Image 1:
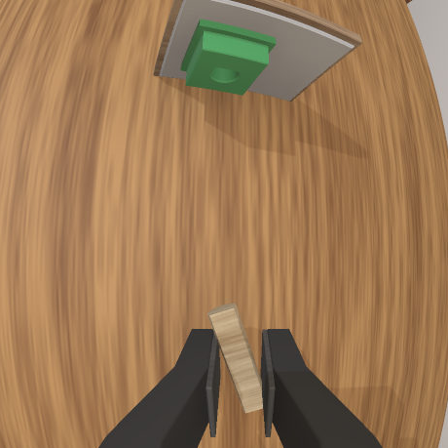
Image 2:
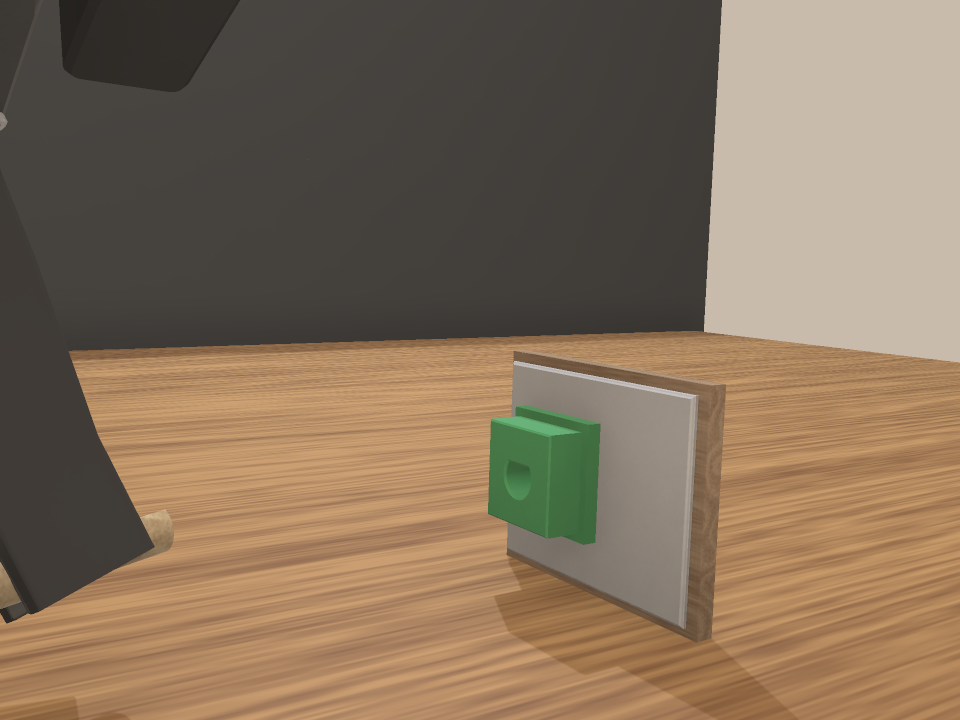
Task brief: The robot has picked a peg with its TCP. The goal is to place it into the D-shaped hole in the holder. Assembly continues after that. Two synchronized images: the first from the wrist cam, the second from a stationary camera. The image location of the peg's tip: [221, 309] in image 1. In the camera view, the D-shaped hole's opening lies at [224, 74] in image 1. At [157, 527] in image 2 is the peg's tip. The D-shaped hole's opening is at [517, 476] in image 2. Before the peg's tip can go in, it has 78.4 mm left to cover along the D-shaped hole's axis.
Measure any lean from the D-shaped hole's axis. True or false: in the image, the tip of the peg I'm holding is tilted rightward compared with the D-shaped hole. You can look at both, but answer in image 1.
False
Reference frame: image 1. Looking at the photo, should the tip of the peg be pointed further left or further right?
It should be pointed further right.
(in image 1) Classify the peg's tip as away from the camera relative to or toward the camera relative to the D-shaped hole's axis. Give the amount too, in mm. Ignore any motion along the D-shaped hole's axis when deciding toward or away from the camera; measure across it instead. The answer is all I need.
away, 1 mm
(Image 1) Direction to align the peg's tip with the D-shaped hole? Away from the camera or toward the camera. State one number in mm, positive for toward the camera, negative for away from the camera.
1
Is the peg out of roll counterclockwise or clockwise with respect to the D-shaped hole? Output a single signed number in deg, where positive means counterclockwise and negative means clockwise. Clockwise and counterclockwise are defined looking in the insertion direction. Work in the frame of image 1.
22
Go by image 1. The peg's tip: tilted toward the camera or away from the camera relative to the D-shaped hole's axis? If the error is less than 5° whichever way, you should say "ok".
toward
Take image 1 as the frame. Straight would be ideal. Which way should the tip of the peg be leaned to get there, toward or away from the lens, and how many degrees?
Away from the lens, 10°
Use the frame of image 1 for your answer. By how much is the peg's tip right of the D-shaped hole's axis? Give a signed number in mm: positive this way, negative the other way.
0
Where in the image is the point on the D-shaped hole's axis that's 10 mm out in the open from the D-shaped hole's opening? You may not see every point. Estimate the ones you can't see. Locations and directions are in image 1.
[224, 97]
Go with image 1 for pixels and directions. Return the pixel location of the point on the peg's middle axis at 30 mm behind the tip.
[251, 392]
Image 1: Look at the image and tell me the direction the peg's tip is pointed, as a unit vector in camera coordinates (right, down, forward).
[-0.30, -0.93, -0.23]
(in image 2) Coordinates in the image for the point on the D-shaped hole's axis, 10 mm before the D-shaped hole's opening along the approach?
[479, 481]
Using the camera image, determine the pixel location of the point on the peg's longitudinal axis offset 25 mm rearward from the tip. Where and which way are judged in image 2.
[24, 570]
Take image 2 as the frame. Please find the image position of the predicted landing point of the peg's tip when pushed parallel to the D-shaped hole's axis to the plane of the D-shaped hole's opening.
[517, 480]
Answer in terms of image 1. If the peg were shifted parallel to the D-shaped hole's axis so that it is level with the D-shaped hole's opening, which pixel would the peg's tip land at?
[224, 75]
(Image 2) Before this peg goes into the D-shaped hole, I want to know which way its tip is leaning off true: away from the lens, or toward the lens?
Away from the lens
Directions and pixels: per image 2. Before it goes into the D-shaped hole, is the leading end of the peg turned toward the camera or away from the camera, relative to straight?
away
